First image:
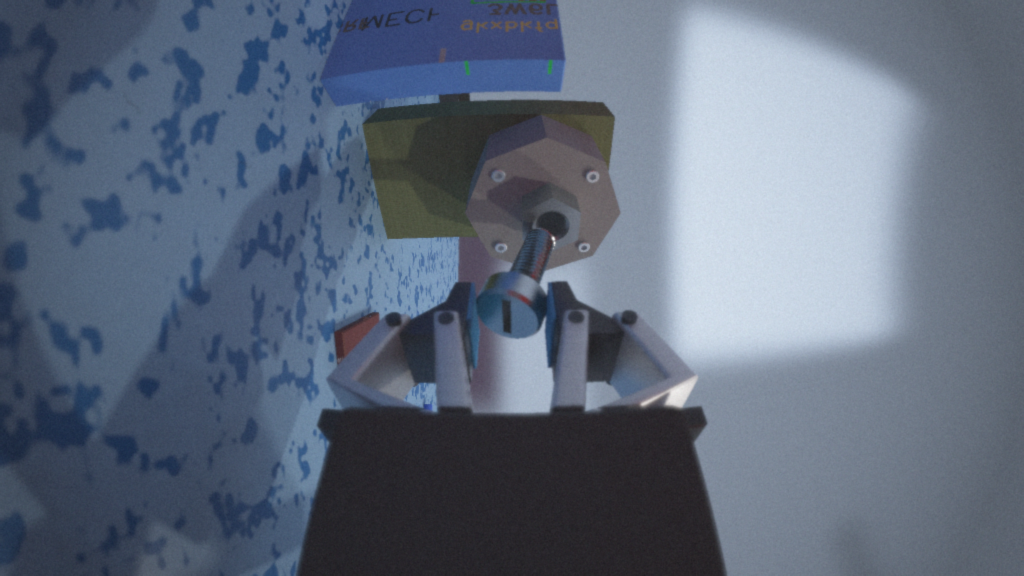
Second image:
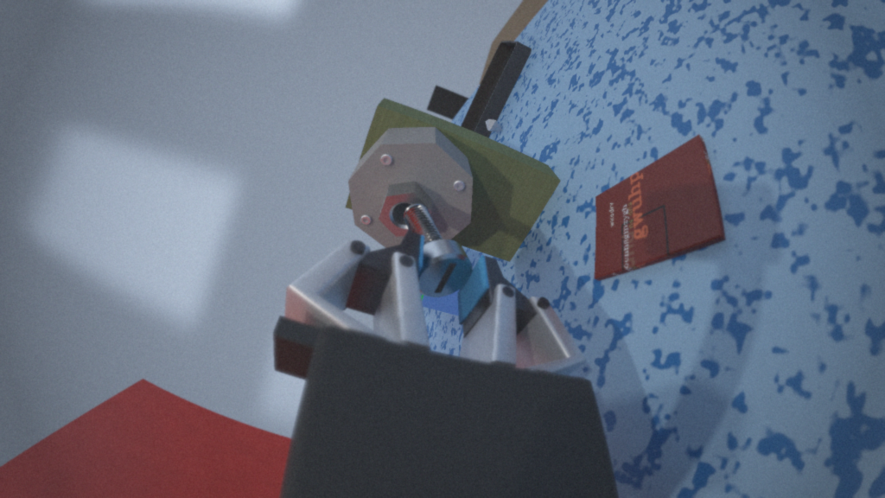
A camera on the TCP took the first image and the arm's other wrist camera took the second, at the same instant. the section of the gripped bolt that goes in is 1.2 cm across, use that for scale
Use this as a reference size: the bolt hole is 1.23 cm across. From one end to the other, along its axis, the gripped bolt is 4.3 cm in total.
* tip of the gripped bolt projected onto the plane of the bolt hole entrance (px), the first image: [540, 235]
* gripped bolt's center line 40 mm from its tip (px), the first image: [510, 310]
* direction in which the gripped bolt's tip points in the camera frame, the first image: [0.31, -0.66, 0.69]
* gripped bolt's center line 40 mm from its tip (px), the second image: [442, 272]
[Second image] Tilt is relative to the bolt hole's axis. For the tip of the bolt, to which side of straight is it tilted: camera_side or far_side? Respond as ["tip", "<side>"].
["tip", "camera_side"]
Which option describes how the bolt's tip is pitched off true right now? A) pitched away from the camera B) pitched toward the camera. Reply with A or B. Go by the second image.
B
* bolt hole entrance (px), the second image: [404, 215]
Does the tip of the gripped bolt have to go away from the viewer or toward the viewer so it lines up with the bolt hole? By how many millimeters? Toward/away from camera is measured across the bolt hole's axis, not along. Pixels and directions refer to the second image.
away, 3 mm
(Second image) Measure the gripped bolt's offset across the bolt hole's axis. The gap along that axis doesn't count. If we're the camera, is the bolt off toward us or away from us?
toward us
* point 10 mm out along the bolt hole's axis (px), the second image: [403, 226]
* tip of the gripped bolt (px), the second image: [415, 213]
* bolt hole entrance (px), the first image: [551, 226]
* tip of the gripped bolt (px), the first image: [541, 239]
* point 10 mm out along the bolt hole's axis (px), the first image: [553, 241]
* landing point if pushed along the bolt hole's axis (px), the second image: [415, 210]
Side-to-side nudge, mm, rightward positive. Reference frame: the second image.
-5 mm
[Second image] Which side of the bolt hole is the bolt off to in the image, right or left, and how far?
Right, 5 mm
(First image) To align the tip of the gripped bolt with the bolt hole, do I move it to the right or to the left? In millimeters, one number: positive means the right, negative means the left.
5
